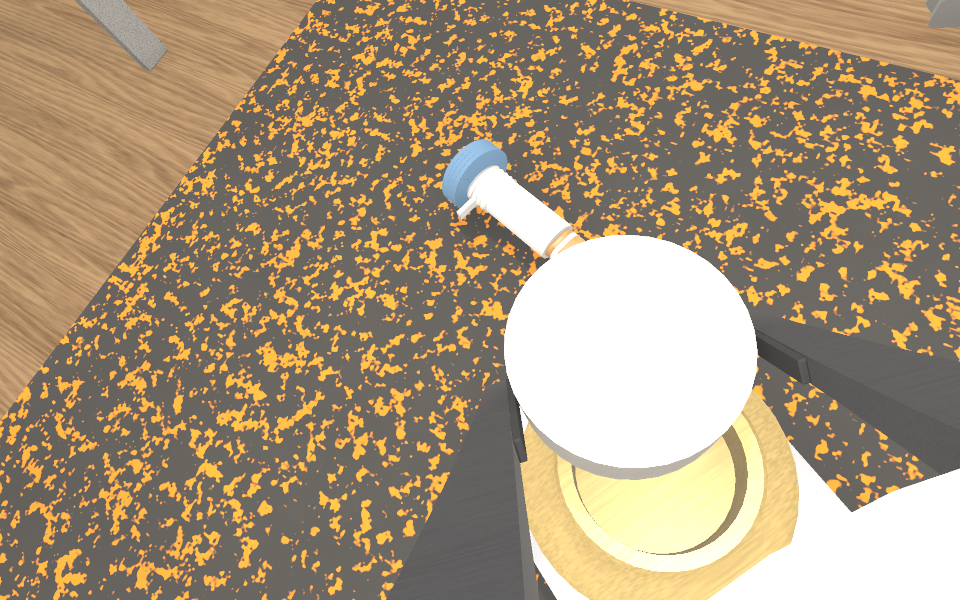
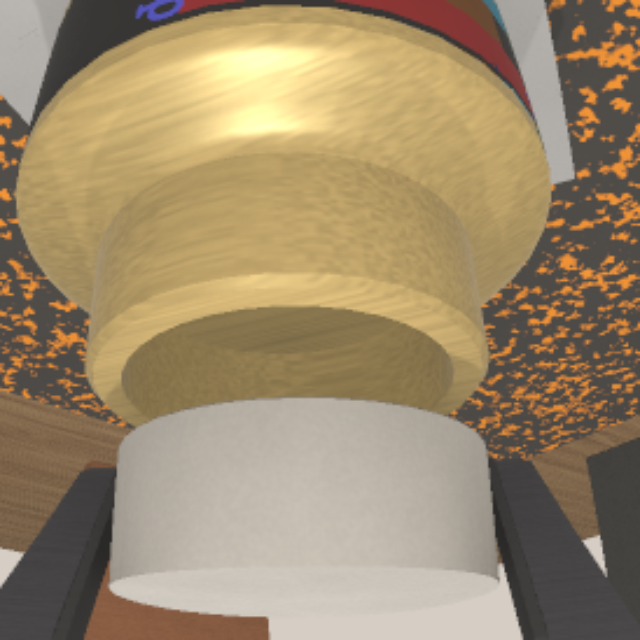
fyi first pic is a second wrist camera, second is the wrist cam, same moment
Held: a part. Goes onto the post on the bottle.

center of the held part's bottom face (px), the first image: [622, 368]
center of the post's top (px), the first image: [656, 463]
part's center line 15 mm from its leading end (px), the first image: [624, 349]
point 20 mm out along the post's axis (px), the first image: [663, 453]
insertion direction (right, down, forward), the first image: [0.21, 0.36, 0.91]
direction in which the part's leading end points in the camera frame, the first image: [0.19, 0.39, 0.90]
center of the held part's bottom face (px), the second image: [302, 465]
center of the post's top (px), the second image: [288, 391]
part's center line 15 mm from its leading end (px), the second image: [303, 563]
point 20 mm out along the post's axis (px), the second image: [293, 551]
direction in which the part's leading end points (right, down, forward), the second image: [-0.03, -0.85, 0.52]
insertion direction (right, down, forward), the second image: [-0.06, -0.84, 0.54]
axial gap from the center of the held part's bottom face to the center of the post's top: 1.3 mm
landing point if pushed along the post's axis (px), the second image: [302, 457]
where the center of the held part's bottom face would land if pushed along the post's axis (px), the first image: [622, 369]
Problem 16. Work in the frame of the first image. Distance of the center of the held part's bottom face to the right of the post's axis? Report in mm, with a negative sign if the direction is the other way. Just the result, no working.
-6.0
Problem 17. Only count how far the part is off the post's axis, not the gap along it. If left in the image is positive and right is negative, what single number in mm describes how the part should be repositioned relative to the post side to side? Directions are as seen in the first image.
-6.0 mm
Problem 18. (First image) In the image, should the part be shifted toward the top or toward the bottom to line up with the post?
Toward the bottom
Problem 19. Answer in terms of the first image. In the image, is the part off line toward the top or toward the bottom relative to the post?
Toward the top
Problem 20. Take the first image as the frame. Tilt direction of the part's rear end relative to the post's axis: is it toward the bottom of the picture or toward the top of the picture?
up
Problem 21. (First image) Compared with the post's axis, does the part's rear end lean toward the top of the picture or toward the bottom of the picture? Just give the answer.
up
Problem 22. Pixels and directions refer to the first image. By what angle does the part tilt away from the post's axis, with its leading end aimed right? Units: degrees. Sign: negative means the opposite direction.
-1
